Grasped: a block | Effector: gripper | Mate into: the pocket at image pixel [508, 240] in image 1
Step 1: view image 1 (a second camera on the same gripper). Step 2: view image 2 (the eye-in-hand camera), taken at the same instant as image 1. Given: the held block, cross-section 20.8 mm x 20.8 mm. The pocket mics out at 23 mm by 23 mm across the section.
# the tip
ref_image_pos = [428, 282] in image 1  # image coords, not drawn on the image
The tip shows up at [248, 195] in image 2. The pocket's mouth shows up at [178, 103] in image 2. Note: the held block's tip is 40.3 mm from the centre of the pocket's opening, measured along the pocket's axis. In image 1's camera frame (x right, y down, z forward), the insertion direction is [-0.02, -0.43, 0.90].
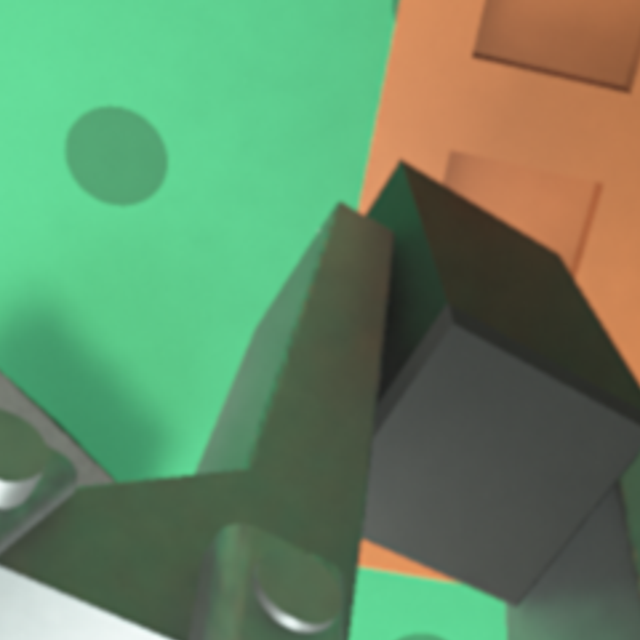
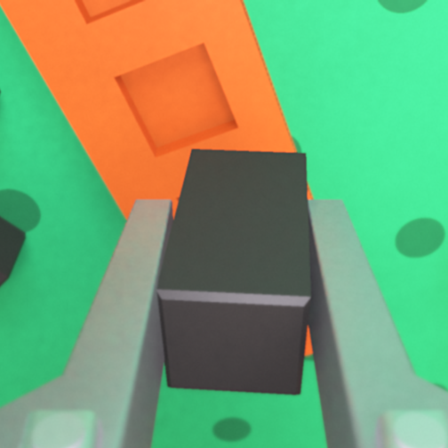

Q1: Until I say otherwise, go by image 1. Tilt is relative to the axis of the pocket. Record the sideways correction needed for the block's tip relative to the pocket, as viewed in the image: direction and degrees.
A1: Right, 6.1°

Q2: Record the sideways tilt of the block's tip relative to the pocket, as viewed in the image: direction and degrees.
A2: Left, 6.1°

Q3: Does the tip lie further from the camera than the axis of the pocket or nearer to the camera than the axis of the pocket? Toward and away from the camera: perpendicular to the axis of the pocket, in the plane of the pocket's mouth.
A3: Nearer

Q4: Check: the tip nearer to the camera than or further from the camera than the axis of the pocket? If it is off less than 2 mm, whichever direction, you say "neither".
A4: Nearer

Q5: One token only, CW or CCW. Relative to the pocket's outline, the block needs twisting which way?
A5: CCW

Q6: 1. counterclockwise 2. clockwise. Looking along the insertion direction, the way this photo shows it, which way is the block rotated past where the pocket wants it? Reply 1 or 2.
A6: 2

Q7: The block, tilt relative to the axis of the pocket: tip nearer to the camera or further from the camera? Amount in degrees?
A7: Nearer, 2.1 degrees
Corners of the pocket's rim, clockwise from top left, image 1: [450, 149], [604, 183], [562, 325], [416, 295]
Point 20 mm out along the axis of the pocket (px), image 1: [519, 291]
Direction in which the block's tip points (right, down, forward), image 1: [-0.13, -0.44, 0.89]
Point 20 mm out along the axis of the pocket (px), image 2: [174, 141]
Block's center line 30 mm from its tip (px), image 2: [237, 306]
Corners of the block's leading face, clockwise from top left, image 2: [197, 150], [300, 154], [294, 236], [201, 232]
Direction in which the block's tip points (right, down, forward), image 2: [0.07, -0.62, 0.78]
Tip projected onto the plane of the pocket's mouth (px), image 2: [240, 107]
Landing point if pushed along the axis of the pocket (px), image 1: [427, 179]

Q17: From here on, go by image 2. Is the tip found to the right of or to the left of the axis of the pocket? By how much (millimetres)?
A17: Right, 15.2 mm

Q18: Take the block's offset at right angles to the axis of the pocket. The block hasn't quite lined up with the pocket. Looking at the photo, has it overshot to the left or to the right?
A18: It has overshot to the right.
